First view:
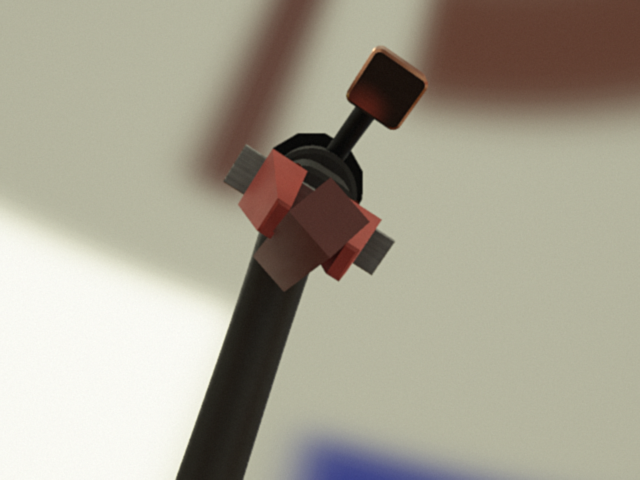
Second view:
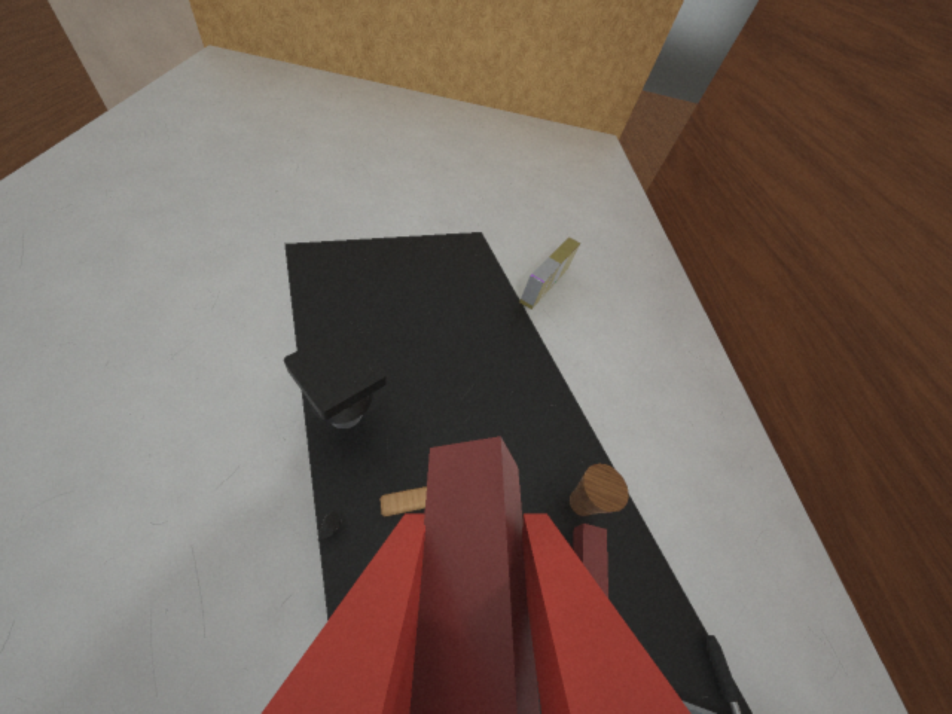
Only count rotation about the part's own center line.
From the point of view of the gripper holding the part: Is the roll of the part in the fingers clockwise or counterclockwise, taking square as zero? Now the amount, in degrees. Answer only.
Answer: Counterclockwise, 18°
